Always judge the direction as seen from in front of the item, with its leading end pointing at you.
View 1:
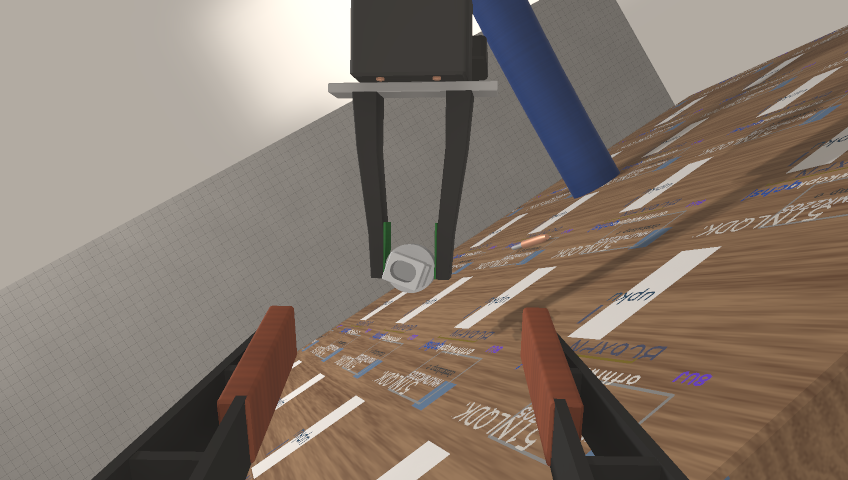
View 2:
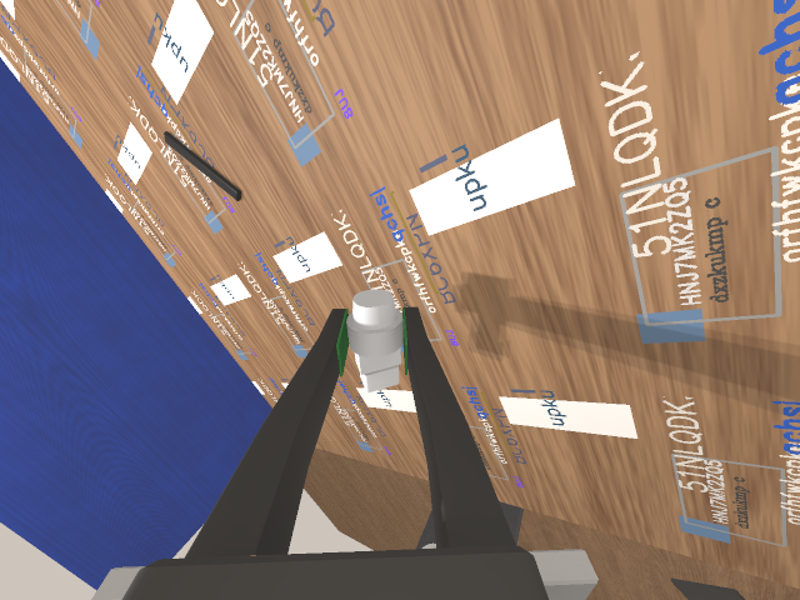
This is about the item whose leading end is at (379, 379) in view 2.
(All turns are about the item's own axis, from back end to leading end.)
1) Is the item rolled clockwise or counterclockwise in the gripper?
clockwise
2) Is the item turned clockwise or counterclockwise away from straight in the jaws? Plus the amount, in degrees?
19° clockwise
